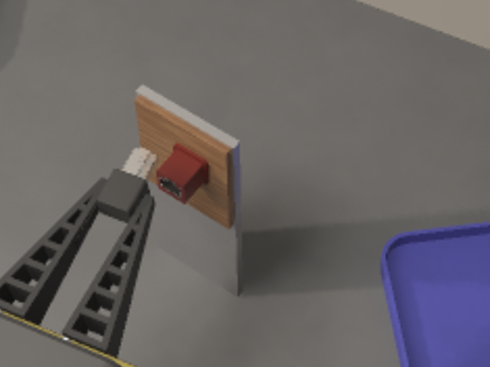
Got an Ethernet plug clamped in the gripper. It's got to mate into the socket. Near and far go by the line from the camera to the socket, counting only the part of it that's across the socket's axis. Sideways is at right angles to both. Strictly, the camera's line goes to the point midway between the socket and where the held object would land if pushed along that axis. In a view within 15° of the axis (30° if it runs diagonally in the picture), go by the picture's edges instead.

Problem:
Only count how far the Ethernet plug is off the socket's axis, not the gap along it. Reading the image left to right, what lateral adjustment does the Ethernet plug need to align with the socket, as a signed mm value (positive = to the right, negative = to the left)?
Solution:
+18.9 mm
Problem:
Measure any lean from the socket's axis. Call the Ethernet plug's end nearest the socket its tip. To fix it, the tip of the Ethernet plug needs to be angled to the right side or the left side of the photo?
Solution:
It needs to be angled to the right side.
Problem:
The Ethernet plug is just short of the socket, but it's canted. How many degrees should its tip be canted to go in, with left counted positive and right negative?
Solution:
-12°
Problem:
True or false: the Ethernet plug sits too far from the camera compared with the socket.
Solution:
False
